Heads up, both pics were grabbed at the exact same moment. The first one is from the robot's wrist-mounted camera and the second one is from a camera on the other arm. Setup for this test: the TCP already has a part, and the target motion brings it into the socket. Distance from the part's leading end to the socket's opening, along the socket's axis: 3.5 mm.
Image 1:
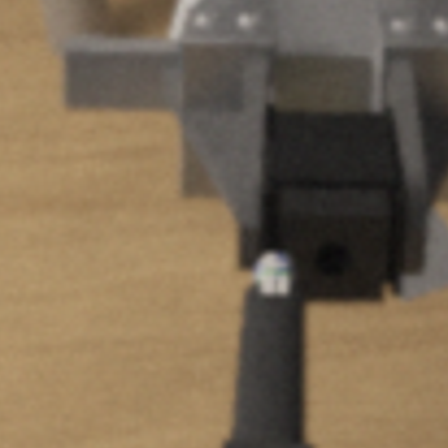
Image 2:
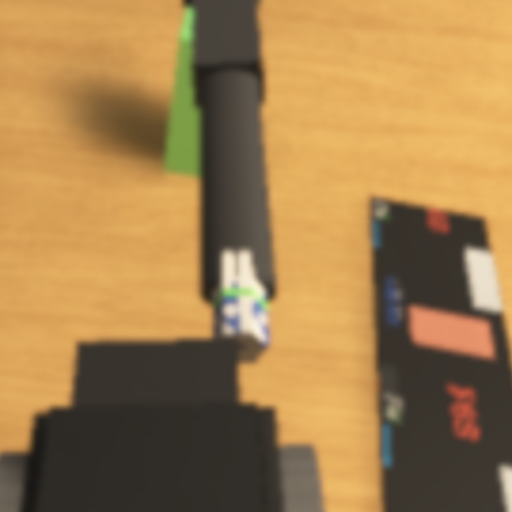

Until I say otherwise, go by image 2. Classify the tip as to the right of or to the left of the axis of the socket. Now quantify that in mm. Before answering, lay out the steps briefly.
Tip at [241, 348], socket at [160, 388]
Gap along the axis ≈ 3.5 mm
Pushed straight in, it lands at [242, 383]
Its miss has a component of 82.4 px right
Scale that way ≈ 10.15 px/mm
Offset = 82.4 / 10.15 = 8.1 mm
So: right, 8.1 mm
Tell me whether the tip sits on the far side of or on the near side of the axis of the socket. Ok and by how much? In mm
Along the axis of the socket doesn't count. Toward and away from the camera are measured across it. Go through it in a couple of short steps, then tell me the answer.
Image 2: tip at [241, 348], socket at [160, 388]
Image 1: tip at [275, 269], socket at [333, 259]
Let g be the gap along the axis, d the offset away from image 2's camera, and s the offset to the right in image 2
s ≈ 8.1 mm
In image 2 it looks 3.5 mm out along the axis: 0.84 g - 0.54 d + 0.02 s = 3.5
In image 1 it looks 1.0 mm out along the axis: 0.56 g + 0.83 d - 0.05 s = 1.0
Solving: g = 3.5 mm, d = -0.7 mm
So: near side, 0.7 mm
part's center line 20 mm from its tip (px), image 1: [271, 365]
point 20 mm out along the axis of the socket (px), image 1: [338, 352]
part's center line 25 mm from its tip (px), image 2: [231, 153]
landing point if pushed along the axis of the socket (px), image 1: [276, 255]
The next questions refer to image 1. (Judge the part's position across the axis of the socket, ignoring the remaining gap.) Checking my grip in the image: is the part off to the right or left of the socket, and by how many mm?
Left, 8.1 mm
